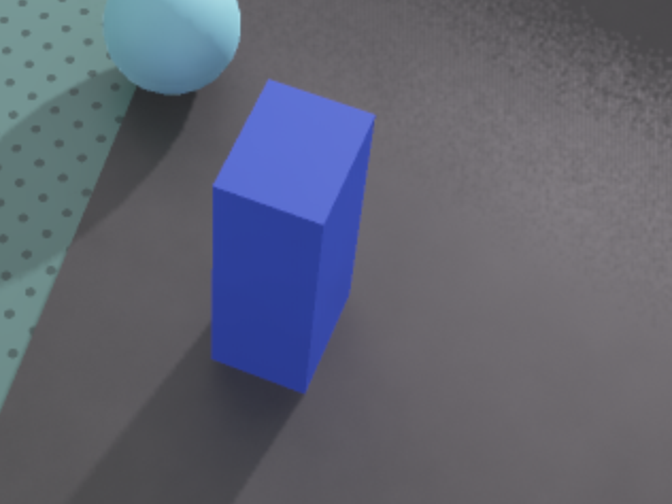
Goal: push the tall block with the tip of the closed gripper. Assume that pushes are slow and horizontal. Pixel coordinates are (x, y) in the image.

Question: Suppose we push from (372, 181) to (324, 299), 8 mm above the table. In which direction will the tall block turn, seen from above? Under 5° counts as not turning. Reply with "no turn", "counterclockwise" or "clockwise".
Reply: clockwise
